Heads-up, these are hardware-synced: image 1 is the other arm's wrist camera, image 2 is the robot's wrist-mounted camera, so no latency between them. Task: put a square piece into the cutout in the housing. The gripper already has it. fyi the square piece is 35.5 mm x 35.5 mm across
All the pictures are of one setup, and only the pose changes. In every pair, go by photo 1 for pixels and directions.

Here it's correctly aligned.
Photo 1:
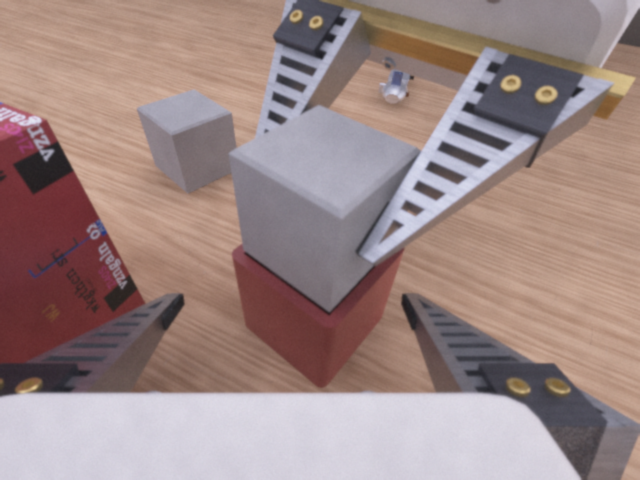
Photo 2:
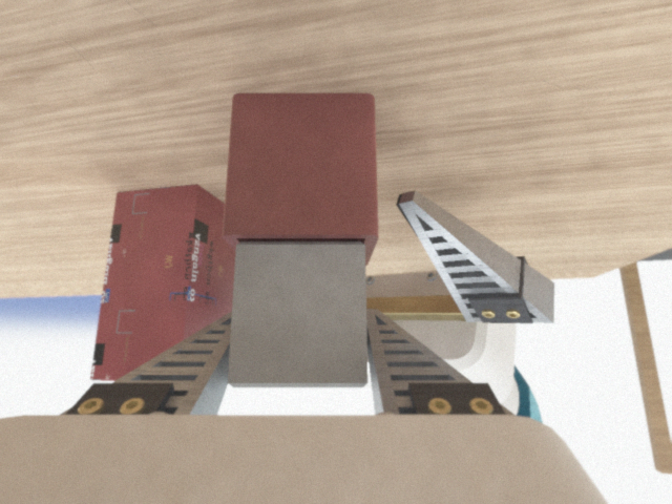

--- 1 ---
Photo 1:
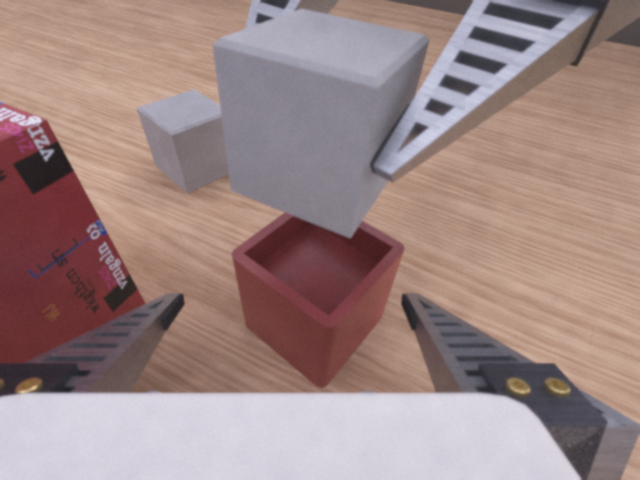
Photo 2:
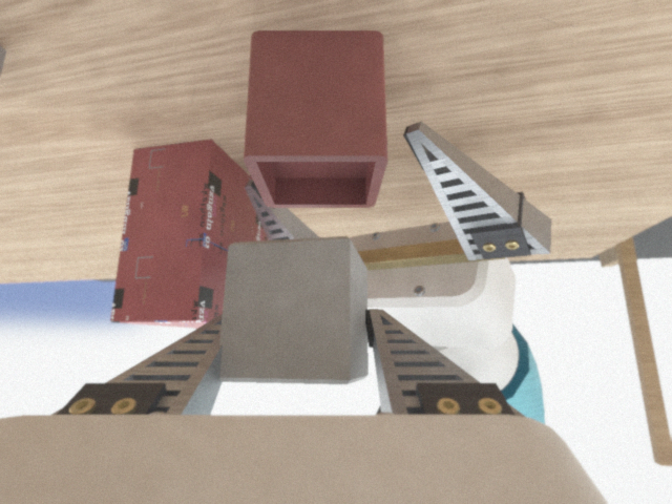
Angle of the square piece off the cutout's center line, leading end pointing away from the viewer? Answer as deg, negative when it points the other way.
-2
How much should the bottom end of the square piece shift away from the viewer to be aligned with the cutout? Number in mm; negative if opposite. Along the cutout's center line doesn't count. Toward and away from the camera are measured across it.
-3.9
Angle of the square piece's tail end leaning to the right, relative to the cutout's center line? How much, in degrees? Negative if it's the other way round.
1
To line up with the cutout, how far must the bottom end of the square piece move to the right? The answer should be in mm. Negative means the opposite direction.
1.9

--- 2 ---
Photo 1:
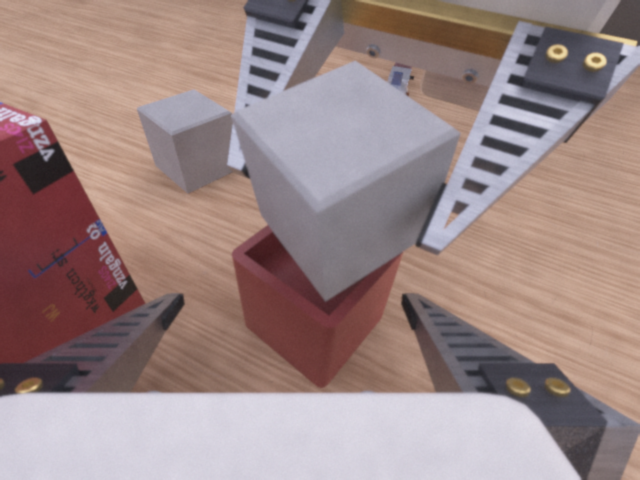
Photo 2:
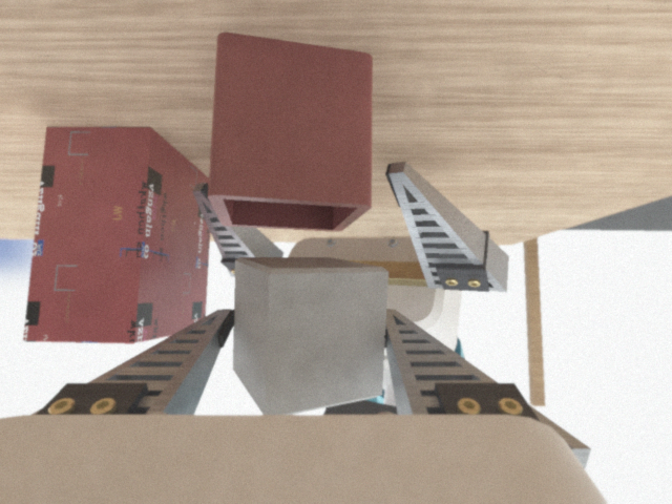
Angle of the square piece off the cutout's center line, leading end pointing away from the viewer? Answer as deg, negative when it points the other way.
9
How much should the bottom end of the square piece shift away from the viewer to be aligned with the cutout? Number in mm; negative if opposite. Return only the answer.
2.5
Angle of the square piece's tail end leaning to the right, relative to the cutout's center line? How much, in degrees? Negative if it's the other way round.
-5
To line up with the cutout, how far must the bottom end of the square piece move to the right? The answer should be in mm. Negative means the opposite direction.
-5.9
